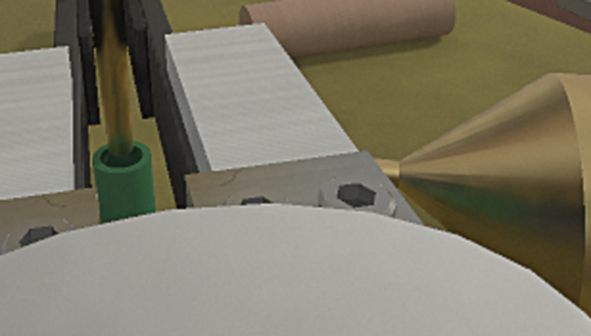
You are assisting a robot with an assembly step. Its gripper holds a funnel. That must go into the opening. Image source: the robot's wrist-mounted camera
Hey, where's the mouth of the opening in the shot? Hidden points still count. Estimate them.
x=121, y=155
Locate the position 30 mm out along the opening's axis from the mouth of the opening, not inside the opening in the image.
x=108, y=31
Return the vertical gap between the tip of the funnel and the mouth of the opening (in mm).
0.7
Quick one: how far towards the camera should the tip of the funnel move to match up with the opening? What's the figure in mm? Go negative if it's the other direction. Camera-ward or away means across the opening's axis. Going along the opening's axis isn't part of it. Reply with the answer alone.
2.6
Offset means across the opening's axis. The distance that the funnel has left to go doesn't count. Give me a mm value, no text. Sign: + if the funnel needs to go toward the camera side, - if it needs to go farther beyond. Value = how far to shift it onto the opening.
2.6
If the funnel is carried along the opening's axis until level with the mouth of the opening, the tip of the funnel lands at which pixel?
x=121, y=149
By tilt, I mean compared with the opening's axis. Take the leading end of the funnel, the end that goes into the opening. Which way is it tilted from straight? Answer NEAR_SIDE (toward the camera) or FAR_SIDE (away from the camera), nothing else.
FAR_SIDE
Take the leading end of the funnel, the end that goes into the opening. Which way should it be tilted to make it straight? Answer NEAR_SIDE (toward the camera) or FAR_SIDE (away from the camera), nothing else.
NEAR_SIDE
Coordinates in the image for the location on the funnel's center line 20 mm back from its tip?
x=113, y=76
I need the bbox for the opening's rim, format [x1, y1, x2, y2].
[100, 144, 142, 168]
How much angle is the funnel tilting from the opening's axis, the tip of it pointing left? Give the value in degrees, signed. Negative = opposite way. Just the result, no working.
0
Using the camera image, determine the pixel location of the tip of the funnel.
x=120, y=146
